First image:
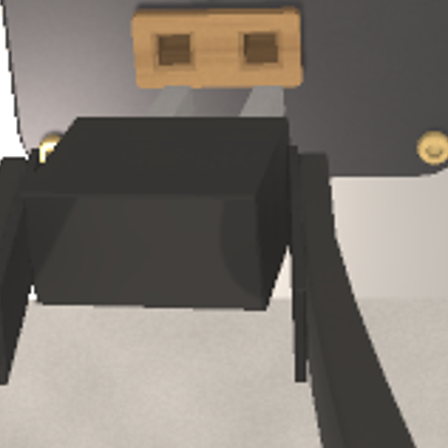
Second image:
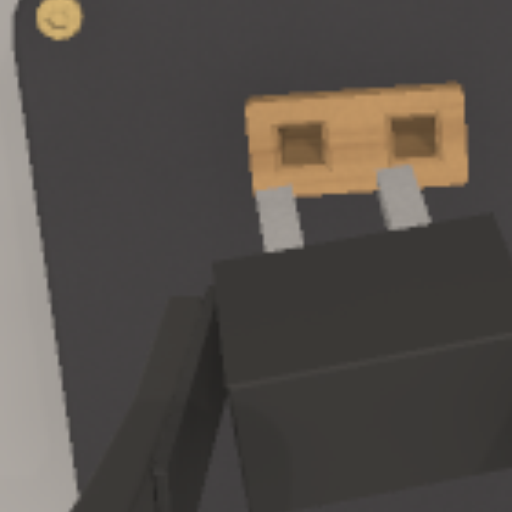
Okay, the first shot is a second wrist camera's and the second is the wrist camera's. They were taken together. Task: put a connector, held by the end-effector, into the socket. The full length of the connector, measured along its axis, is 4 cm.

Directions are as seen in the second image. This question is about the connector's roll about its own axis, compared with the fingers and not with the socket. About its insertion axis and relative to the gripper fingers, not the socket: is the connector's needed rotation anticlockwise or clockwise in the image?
clockwise
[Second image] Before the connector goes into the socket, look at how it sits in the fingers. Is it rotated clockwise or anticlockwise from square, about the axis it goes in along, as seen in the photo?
It's rotated anticlockwise from square.
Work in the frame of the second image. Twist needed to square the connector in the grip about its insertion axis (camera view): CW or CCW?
CW
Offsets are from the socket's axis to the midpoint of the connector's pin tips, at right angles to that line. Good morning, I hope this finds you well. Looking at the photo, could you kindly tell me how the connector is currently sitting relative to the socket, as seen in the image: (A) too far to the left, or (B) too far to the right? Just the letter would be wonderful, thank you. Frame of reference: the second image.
A
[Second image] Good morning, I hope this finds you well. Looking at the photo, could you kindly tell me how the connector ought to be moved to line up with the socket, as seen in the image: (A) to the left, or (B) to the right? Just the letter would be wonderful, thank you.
B
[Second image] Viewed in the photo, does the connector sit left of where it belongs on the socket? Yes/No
Yes
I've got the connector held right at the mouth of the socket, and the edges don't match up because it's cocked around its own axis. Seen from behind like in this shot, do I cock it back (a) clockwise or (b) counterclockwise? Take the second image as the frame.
a
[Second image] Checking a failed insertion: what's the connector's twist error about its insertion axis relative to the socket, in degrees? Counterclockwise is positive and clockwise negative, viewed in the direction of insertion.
3°
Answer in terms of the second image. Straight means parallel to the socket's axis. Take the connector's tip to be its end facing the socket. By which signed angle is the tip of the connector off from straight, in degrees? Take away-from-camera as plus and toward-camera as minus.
-4°
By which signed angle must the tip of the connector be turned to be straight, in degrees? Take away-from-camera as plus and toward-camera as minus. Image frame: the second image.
+4°
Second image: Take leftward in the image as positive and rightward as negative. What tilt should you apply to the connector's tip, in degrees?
-8°
